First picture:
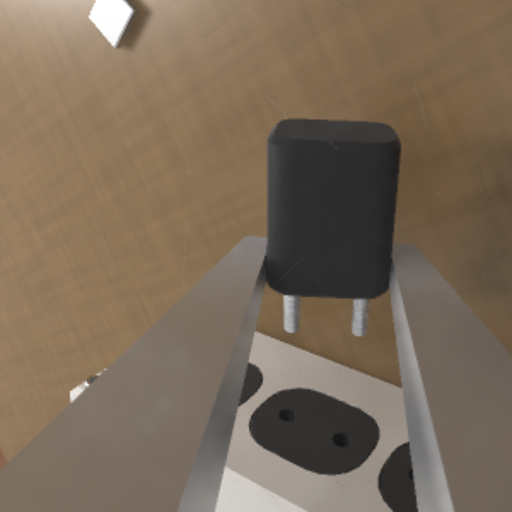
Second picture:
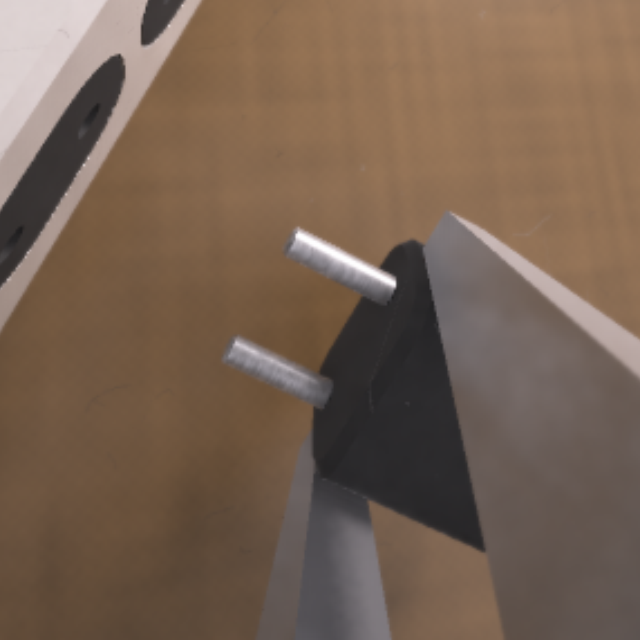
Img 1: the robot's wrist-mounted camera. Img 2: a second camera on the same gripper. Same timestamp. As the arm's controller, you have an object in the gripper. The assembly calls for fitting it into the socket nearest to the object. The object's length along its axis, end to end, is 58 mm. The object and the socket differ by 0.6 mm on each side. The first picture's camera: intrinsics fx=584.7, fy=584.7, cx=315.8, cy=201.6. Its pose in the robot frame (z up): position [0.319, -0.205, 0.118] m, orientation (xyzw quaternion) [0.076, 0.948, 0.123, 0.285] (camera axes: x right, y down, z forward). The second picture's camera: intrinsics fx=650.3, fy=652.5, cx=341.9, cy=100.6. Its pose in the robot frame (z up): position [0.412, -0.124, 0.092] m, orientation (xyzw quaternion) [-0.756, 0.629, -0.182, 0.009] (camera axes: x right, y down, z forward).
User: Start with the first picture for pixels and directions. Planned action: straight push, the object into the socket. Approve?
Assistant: Not yet. Twist the object 29° clockwise, as seen from its back end. Move the object 2.1 mm left and 1.0 mm closer to the camera. Then guide it straight in.
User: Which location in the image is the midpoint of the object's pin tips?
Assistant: [325, 331]
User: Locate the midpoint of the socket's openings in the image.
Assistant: [314, 426]
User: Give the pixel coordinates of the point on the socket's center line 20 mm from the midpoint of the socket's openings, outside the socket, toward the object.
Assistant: [316, 370]
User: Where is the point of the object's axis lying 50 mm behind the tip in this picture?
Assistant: [333, 160]
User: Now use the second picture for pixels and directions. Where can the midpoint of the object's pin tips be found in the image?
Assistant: [257, 294]
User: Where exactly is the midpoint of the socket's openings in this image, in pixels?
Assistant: [51, 181]
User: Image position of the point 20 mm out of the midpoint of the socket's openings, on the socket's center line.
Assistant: [183, 246]
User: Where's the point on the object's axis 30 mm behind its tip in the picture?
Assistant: [434, 381]
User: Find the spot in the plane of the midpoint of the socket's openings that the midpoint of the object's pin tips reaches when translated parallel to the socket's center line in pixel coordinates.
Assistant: [47, 191]
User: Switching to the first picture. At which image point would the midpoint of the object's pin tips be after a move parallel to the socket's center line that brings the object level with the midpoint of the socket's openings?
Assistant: [321, 424]
